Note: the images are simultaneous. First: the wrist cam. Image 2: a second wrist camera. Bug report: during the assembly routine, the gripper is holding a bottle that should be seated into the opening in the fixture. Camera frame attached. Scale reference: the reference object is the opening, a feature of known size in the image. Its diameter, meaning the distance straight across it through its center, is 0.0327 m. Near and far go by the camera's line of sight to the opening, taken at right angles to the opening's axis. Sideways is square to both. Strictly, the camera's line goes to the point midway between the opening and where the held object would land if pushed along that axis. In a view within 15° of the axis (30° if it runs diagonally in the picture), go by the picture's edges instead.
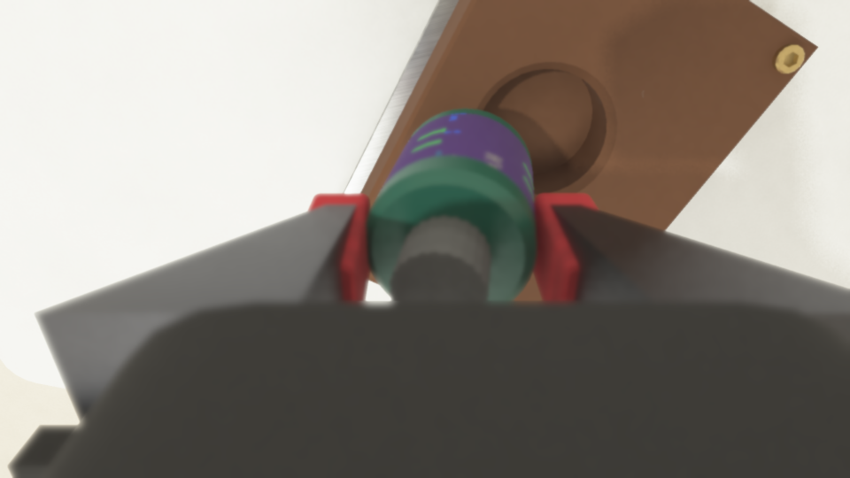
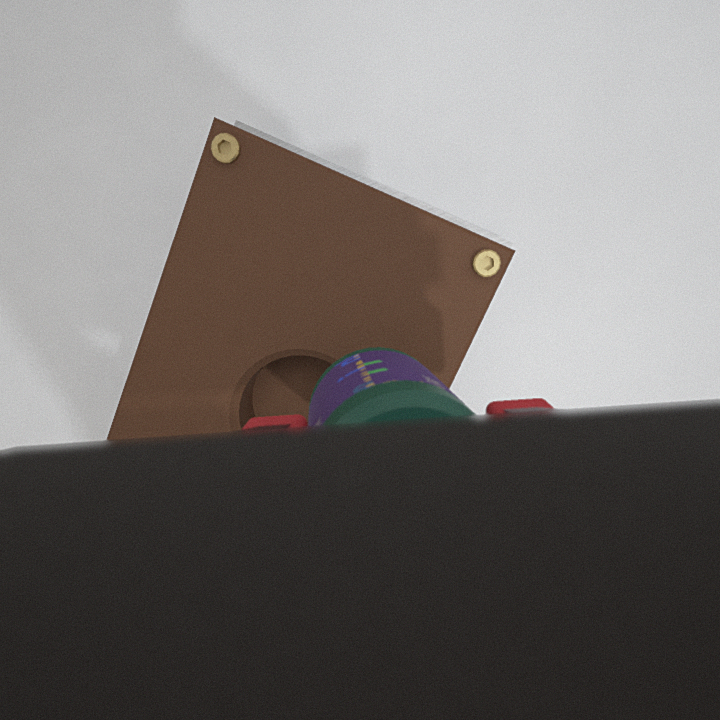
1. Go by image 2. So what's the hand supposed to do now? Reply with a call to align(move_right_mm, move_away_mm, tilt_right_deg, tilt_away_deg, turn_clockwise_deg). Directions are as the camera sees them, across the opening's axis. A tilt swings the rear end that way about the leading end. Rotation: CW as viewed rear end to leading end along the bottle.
align(-16.7, 11.2, -8, 3, 0)
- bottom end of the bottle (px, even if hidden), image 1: x=466, y=170
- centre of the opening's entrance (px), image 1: x=542, y=137
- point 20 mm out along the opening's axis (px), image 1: x=560, y=166
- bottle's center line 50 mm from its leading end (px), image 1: x=439, y=285
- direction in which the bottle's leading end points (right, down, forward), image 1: [0.15, -0.47, 0.87]
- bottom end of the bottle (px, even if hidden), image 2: x=374, y=410
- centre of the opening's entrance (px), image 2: x=300, y=419
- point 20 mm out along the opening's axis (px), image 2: x=285, y=449
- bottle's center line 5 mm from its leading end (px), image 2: x=377, y=417
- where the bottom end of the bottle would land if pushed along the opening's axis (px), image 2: x=375, y=397
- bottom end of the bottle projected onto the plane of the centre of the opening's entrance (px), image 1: x=463, y=154
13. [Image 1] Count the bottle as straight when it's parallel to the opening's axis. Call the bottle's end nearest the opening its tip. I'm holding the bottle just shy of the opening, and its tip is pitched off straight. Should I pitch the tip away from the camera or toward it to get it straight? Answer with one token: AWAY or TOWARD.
TOWARD
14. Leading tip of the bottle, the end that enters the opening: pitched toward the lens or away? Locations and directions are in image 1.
Away
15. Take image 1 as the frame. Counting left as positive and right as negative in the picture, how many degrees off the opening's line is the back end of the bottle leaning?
8°
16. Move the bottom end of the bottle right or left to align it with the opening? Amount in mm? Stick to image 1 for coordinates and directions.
right, 19.8 mm
